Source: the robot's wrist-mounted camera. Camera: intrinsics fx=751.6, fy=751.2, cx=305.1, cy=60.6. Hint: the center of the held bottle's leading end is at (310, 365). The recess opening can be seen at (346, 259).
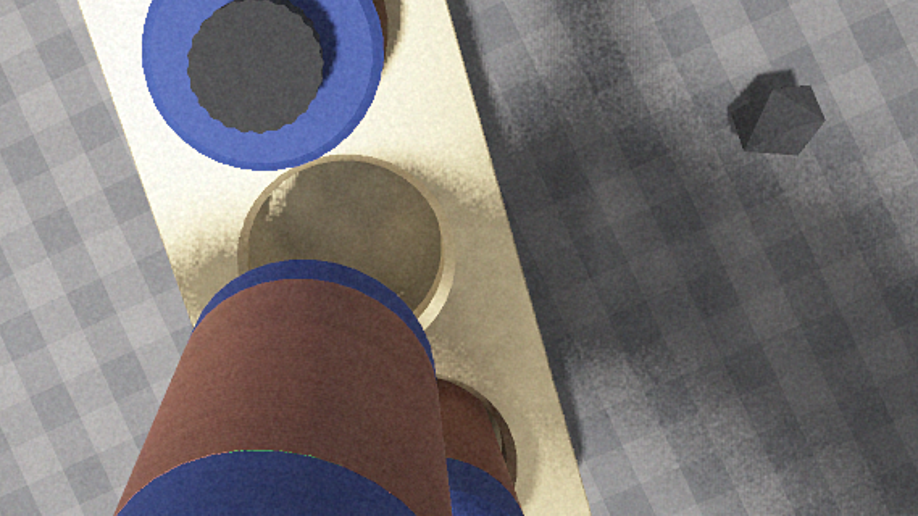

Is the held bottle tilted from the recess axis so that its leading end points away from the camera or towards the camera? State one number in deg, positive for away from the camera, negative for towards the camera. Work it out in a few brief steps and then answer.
If it were straight, the held bottle would be seen about 31° from end-on
It's seen about 35° from end-on
Its back end leans 35 - 31 = 4° away from the camera, so its leading end points towards the camera
Final answer: -4
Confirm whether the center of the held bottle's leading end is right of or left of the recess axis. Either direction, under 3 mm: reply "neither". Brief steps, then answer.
Leading end at (310, 365), recess at (346, 259)
Gap along the axis ≈ 40.1 mm
Pushed straight in, it lands at (312, 263)
Its miss has a component of 33.4 px left
Scale that way ≈ 4.62 px/mm
Offset = 33.4 / 4.62 = 7.2 mm
Final answer: left
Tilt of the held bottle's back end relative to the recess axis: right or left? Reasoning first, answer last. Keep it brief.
Leading end at (310, 365)
30 mm back along its center line: (289, 513)
If it were straight, that would be at (307, 498)
The difference has a component of 19.5 px left
At about 8.02 px/mm, that's 19.5 / 8.02 = 2.4 mm
Its back end leans asin(2.4 / 30) = 5° that way, so its leading end points right
Final answer: left
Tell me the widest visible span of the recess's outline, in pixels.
200 px
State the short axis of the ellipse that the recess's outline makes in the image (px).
188 px
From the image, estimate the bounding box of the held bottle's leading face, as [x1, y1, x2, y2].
[202, 265, 421, 459]
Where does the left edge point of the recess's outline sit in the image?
(246, 262)
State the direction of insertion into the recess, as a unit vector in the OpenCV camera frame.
[0.02, -0.15, 0.99]
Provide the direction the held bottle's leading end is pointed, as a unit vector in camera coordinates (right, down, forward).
[0.10, -0.22, 0.97]
